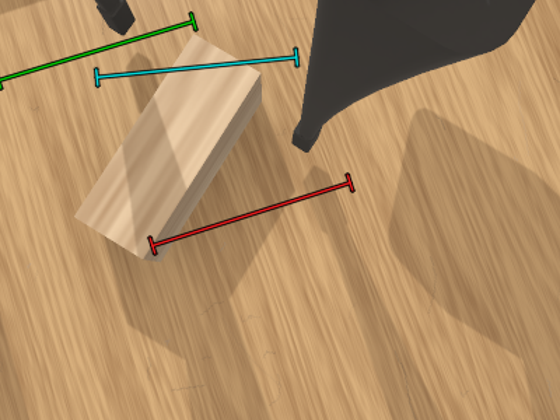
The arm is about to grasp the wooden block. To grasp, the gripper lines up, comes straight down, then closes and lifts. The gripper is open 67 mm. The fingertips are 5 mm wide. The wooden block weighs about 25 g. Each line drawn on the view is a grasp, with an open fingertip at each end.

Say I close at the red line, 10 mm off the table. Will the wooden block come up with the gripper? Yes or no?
No
